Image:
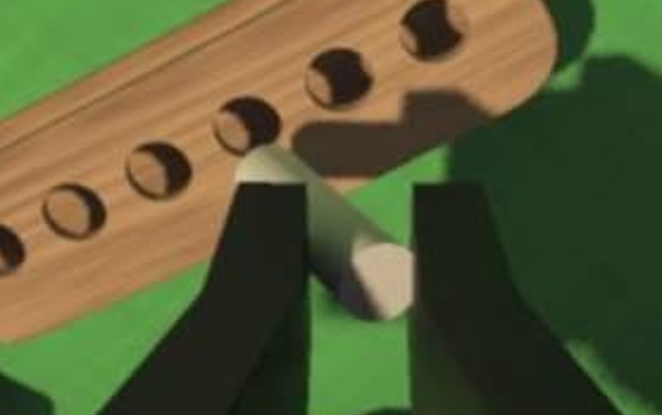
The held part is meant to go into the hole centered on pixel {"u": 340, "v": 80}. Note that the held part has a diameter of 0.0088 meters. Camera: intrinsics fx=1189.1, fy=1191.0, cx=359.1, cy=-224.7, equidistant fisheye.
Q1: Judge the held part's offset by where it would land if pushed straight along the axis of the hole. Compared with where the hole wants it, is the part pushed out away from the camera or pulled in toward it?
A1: Pushed out
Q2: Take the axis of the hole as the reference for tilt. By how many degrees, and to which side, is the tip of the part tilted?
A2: 20° to the left
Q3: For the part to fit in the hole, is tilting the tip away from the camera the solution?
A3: No
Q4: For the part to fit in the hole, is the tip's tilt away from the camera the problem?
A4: Yes
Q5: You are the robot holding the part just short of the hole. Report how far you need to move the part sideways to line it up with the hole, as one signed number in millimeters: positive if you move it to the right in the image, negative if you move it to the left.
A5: +9.2 mm
